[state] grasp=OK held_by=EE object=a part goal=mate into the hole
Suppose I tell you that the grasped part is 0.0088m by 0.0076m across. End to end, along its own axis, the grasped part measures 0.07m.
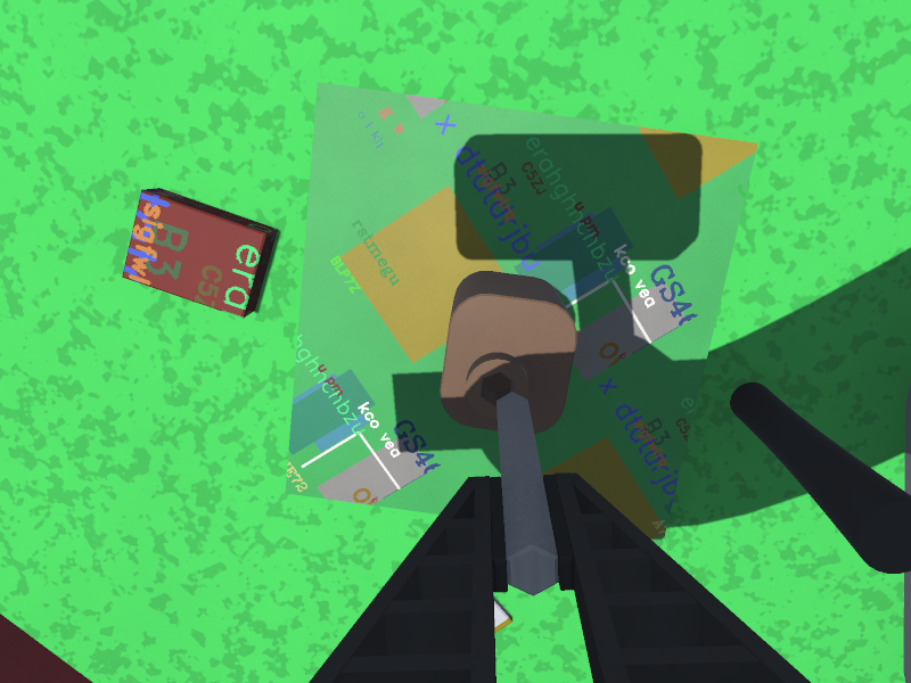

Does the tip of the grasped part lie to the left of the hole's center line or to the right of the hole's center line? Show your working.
Leading end at (512,407), hole at (497,389)
Gap along the axis ≈ 11.0 mm
Pushed straight in, it lands at (510,393)
Its miss has a component of 12.6 px to the right
Scale that way ≈ 3.86 px/mm
Offset = 12.6 / 3.86 = 3.3 mm
Answer: right
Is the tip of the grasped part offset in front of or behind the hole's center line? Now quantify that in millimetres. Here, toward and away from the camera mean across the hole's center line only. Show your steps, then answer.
Leading end at (512,407), hole at (497,389)
Gap along the axis ≈ 11.0 mm
Pushed straight in, it lands at (510,393)
Its miss has a component of 4.8 px away from the viewer
Scale that way ≈ 3.65 px/mm
Offset = 4.8 / 3.65 = 1.3 mm
Answer: behind, 1.3 mm
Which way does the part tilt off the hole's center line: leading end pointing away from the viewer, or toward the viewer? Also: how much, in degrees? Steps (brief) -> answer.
Leading end at (512,407)
50 mm back along its center line: (524,507)
If it were straight, that would be at (524,507)
The difference has a component of 0.0 px away from the viewer
At about 5.15 px/mm, that's 0.0 / 5.15 = 0.0 mm
Its back end leans asin(0.0 / 50) = 0° that way
Answer: 0°
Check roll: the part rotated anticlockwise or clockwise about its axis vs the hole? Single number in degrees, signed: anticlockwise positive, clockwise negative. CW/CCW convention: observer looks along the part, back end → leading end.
11
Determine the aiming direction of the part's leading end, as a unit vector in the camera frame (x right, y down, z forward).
[0.04, -0.26, 0.97]
